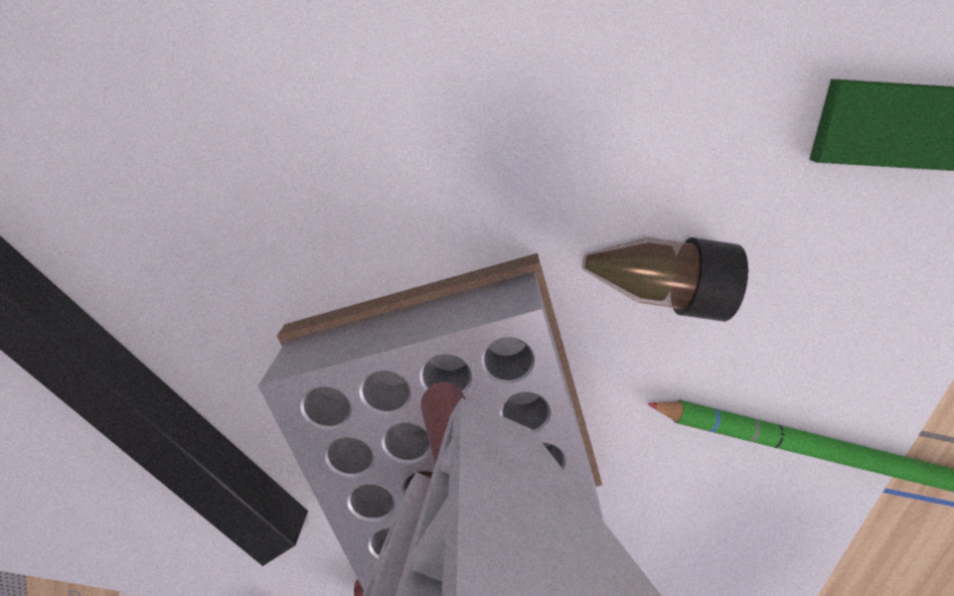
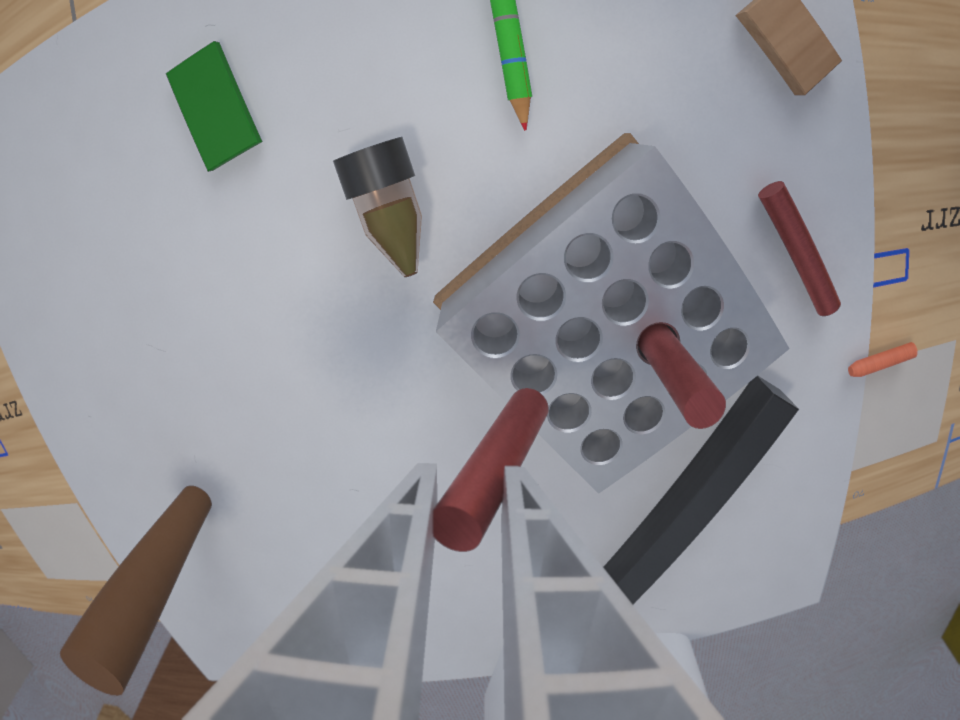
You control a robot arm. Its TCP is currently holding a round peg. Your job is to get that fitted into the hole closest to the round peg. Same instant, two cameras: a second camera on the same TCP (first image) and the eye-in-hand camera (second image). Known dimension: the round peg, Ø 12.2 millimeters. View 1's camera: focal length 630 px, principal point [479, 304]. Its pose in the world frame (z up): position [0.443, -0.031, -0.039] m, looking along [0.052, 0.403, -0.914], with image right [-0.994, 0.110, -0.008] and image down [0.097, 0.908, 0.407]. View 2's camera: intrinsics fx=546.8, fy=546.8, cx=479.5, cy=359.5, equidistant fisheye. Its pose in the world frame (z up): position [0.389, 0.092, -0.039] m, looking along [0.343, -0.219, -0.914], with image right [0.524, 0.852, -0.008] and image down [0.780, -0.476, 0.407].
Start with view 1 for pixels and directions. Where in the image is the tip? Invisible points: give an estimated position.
[443, 404]

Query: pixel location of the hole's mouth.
[445, 377]

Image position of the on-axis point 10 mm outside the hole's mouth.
[443, 394]

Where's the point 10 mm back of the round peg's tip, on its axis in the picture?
[447, 415]

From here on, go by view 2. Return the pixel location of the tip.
[528, 406]

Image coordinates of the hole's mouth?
[533, 375]

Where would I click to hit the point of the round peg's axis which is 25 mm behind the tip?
[505, 446]

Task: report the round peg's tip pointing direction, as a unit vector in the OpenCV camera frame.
[0.33, -0.35, 0.88]

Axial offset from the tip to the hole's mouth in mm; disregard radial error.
19.7 mm

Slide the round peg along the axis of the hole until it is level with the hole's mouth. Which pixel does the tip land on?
[524, 378]

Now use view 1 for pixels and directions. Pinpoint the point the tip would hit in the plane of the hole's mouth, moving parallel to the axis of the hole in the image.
[447, 367]

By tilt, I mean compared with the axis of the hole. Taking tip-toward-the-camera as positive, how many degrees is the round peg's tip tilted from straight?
-17 degrees

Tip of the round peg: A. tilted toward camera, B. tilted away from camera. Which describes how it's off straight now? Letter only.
B

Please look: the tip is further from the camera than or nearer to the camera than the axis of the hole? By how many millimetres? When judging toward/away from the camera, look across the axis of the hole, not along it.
3.2 mm nearer

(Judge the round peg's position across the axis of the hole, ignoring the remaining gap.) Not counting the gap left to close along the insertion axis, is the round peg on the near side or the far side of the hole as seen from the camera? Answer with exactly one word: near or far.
near

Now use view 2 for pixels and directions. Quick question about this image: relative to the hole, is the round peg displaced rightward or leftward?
It's displaced leftward.

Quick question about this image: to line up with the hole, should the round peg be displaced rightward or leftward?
It should be displaced rightward.

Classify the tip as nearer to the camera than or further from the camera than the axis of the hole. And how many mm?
0.3 mm further
